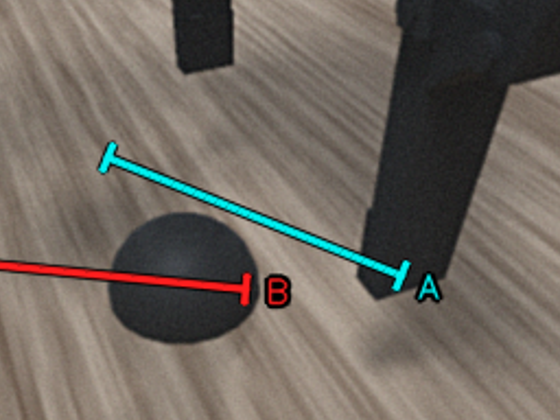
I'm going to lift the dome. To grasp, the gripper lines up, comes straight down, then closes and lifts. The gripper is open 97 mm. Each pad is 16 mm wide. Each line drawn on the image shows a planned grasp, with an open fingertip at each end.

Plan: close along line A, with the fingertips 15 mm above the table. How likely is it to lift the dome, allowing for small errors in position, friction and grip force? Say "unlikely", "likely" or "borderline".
unlikely
